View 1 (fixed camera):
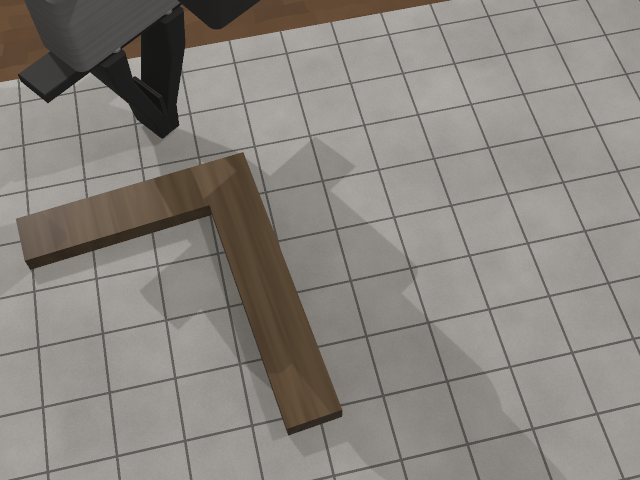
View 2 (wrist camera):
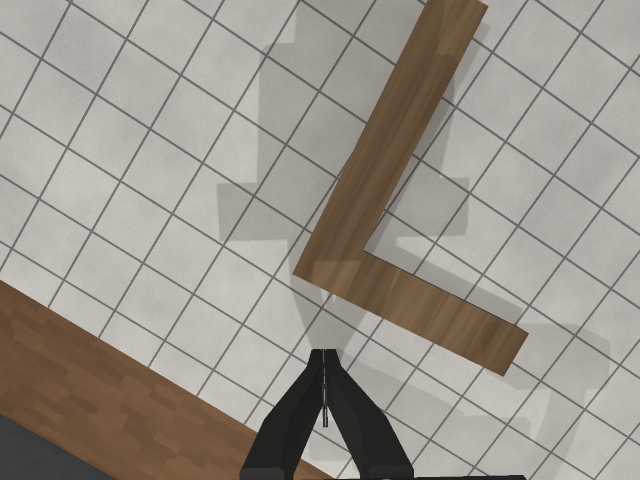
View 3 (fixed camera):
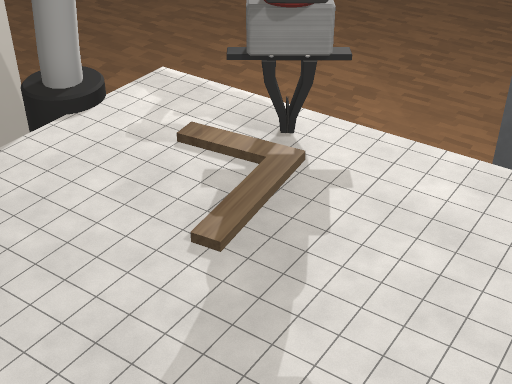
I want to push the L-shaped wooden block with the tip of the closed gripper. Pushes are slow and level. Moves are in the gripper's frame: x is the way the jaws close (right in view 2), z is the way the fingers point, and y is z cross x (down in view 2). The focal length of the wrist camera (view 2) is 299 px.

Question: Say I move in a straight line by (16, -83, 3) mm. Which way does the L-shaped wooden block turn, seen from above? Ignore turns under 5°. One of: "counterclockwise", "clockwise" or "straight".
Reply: clockwise

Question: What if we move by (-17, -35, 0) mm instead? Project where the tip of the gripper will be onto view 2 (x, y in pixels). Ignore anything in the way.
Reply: (291, 309)

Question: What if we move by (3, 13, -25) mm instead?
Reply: (331, 422)

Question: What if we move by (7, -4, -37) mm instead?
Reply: (340, 406)
